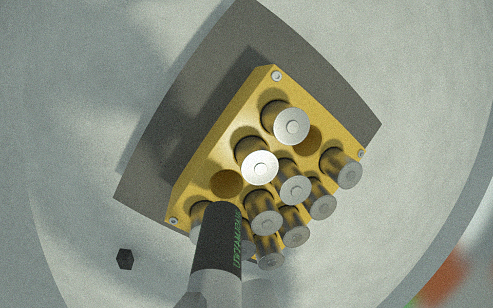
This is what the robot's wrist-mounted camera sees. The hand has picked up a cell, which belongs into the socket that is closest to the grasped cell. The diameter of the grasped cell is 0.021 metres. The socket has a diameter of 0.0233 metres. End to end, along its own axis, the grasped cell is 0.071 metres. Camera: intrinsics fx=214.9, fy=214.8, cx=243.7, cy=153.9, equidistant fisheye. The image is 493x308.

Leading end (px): (222, 215)
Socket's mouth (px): (226, 185)
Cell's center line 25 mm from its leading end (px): (218, 248)
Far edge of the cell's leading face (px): (225, 229)
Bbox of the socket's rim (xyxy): [209, 169, 243, 199]
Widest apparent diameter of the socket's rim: 34 px
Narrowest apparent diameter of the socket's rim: 30 px
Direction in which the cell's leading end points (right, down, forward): [-0.01, -0.39, 0.92]
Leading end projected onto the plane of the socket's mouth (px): (219, 187)
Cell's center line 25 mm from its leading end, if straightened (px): (227, 247)
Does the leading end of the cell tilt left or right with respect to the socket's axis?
Right
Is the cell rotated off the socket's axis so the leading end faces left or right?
Right
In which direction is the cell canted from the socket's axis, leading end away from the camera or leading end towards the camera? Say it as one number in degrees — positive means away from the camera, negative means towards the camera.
-1.5
